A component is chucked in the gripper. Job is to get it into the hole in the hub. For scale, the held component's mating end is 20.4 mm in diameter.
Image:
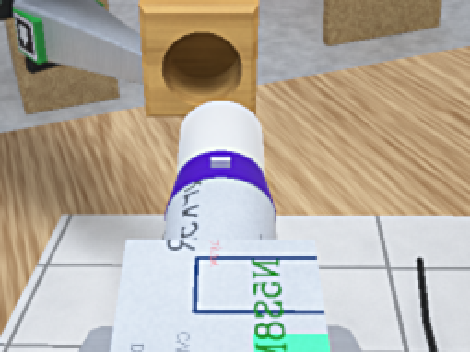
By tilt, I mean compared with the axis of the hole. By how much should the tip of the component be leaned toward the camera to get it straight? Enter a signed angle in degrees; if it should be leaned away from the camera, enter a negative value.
-8.8°

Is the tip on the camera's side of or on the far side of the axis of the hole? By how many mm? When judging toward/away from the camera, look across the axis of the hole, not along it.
far side, 11 mm

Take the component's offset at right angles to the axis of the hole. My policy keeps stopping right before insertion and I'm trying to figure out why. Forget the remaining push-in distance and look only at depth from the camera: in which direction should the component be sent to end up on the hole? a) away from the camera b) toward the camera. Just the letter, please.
b
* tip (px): (221, 132)
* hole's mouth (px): (202, 70)
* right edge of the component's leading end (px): (259, 133)
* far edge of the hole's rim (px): (201, 106)
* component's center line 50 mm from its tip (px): (220, 294)
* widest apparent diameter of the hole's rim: 81 px
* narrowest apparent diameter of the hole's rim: 74 px
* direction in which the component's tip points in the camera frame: [0.00, -0.62, 0.78]
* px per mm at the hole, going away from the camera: 3.6
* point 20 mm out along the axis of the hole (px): (200, 105)
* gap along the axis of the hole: 13 mm
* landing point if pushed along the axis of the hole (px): (220, 108)
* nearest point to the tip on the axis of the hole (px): (201, 92)
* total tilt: 8.8°
